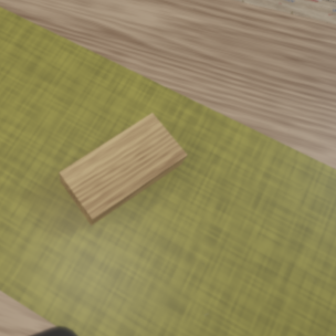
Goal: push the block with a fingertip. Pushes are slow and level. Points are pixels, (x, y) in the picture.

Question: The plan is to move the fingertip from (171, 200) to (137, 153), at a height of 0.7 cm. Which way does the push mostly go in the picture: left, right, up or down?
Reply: up

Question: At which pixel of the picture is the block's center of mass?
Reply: (122, 168)

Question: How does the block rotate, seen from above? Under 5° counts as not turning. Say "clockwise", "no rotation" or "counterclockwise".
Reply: counterclockwise
